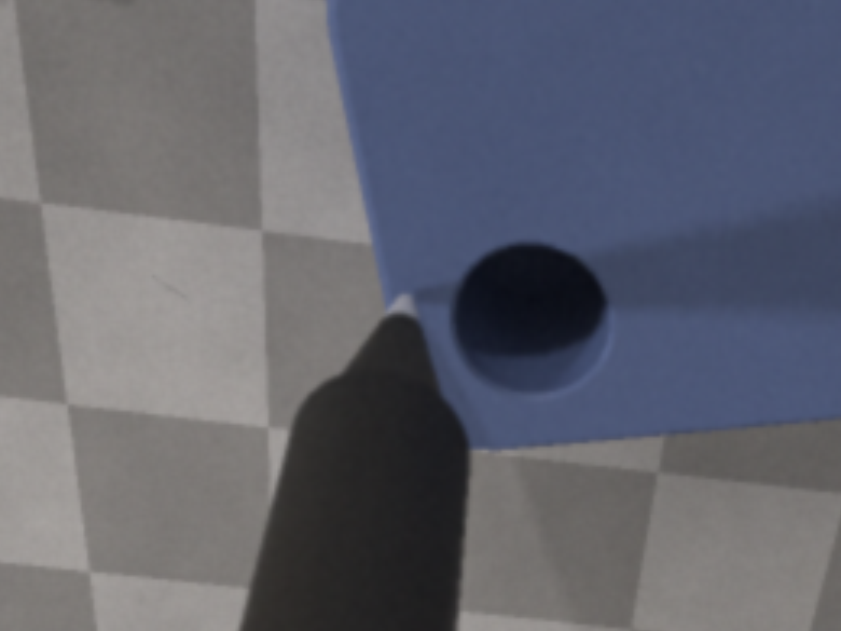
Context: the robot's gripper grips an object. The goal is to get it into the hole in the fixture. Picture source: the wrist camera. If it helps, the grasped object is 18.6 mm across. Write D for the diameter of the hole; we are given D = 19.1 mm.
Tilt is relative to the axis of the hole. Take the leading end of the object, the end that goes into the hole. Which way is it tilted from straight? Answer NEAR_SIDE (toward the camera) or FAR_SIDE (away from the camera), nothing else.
FAR_SIDE
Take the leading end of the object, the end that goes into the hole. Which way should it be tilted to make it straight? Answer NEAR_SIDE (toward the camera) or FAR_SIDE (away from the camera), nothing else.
NEAR_SIDE
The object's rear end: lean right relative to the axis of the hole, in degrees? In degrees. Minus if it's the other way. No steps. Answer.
+1
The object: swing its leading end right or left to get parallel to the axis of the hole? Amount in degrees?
1° right
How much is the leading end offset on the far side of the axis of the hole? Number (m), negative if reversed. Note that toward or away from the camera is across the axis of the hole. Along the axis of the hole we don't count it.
0.000
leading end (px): [406, 301]
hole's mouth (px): [532, 323]
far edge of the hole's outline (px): [520, 394]
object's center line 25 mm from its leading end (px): [390, 396]
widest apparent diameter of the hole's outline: 156 px
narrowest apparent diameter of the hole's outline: 148 px
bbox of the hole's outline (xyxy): [454, 246, 609, 396]
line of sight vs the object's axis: 23°
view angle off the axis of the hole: 26°
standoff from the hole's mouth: 0.001 m
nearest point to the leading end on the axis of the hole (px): [531, 328]
